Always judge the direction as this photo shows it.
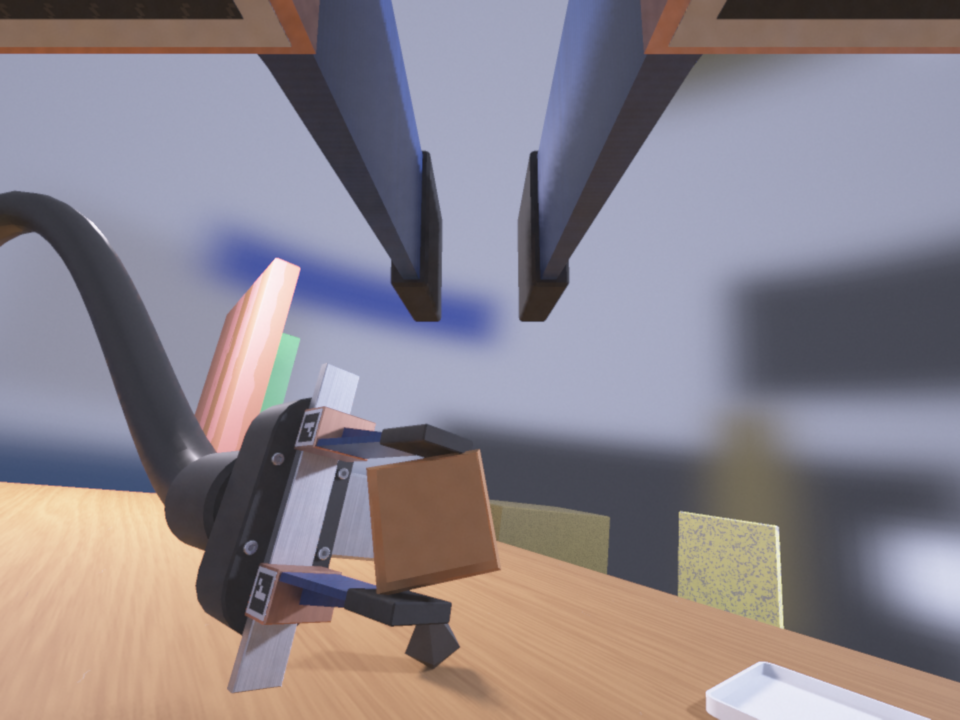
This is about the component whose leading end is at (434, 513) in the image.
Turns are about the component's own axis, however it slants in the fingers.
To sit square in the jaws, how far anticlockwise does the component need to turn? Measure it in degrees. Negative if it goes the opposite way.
-18
